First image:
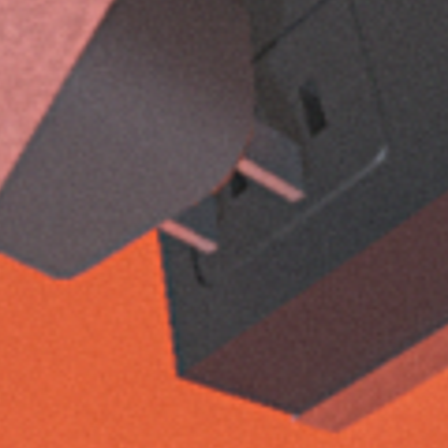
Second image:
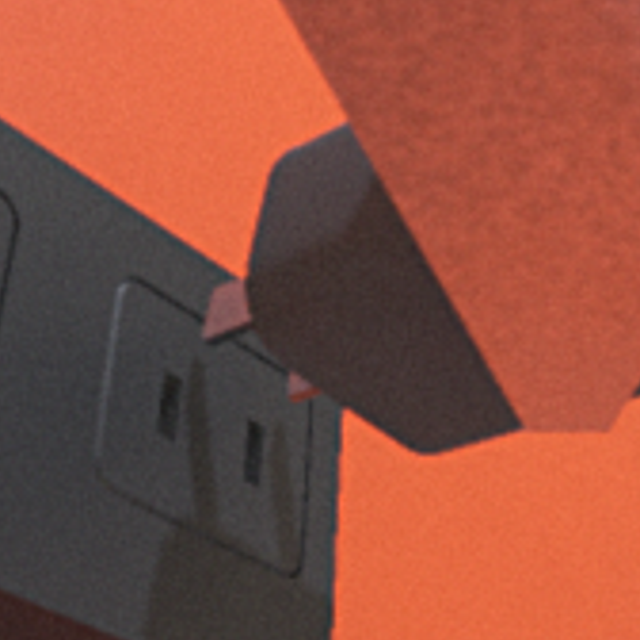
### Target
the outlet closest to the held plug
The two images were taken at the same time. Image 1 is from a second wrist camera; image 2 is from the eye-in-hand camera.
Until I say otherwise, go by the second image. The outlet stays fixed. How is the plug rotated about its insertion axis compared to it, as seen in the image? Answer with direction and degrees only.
clockwise 4 degrees
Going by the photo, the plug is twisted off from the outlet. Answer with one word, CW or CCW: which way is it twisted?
CW
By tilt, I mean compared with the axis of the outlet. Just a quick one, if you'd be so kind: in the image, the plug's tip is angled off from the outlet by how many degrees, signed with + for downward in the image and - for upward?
-2°
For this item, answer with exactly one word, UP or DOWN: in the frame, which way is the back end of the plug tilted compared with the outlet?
DOWN
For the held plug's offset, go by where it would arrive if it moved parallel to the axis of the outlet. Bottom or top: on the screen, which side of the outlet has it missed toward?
top
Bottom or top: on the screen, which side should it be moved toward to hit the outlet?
bottom
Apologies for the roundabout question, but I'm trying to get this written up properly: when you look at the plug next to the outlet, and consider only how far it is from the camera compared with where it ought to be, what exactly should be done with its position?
Move it closer to the camera
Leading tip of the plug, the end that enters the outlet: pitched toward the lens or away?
Away
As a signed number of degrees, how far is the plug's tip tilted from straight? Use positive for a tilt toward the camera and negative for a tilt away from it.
-5°
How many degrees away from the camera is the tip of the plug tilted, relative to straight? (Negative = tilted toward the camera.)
5°
